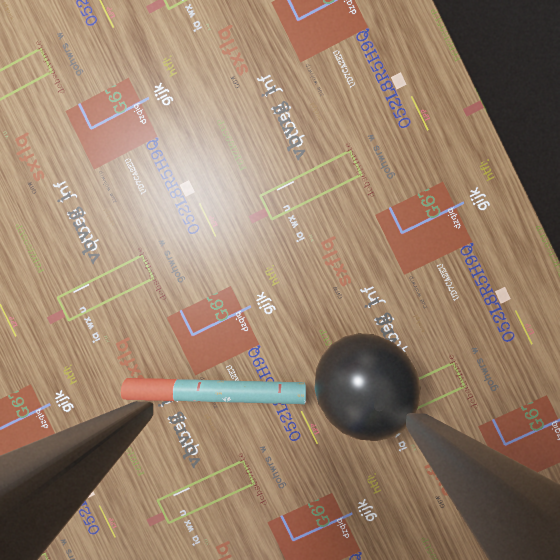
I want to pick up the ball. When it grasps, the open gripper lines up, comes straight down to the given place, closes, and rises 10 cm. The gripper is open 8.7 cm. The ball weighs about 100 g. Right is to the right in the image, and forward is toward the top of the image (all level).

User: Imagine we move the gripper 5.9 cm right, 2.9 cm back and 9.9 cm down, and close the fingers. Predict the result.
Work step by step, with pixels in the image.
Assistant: Open fingertips: [307, 389] and [441, 395]
Their height above the table: 4.3 cm
Way in: clear.
The fingers overlap it by 2.5 cm from their tips.
Width at the pads: 6.5 cm
Once gripped, the pads press on it about 10° from head-on.
Weight: about 100 g
Center of mass: [365, 384], 0.2 cm horizontally from the middle of where it's gripped
The pads can hold that.
Answer: It's held firmly, and lifts cleanly.

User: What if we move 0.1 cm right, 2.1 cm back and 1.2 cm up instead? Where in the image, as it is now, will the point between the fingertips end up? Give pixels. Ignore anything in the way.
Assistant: [279, 500]

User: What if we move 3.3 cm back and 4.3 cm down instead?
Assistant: [281, 442]

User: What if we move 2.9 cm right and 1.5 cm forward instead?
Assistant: [364, 371]

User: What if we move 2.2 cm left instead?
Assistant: [213, 414]

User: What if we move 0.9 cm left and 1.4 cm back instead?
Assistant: [252, 453]

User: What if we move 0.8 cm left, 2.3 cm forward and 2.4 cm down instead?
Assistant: [262, 333]
